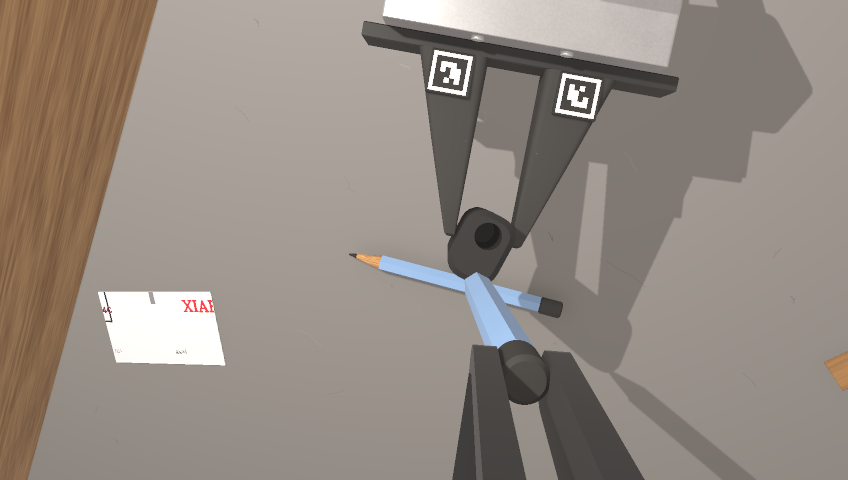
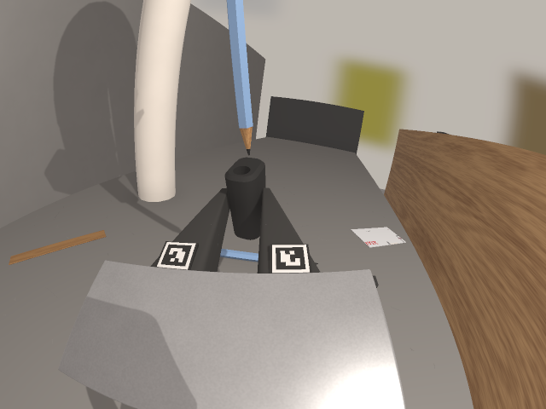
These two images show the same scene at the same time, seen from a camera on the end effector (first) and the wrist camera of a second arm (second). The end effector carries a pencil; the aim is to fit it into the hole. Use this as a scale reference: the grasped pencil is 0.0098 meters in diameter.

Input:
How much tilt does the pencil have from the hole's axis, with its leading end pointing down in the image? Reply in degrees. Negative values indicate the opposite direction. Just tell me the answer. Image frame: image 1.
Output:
-1
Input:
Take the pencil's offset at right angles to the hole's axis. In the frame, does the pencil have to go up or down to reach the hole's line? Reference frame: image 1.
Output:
It has to go up in the frame.
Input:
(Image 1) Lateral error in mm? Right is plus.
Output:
-6.0 mm
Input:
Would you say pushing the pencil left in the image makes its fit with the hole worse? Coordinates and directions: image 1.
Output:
Yes
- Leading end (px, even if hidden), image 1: (472, 277)
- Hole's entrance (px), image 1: (488, 236)
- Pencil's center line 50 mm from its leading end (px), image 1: (484, 301)
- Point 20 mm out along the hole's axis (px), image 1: (491, 240)
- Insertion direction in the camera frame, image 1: [0.04, -0.08, 1.00]
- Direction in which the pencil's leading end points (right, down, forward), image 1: [0.00, -0.10, 1.00]
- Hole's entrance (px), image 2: (241, 170)
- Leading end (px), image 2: (248, 155)
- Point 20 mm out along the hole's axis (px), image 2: (238, 139)
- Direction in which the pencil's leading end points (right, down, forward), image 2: [0.05, 0.78, 0.62]
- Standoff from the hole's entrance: 1.9 mm
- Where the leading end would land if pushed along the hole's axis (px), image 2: (249, 157)
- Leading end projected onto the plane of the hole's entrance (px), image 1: (472, 276)
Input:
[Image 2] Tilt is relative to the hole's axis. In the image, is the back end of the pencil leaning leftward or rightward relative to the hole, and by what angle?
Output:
Leftward, 2°
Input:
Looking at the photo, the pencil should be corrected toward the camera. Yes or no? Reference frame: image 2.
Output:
Yes
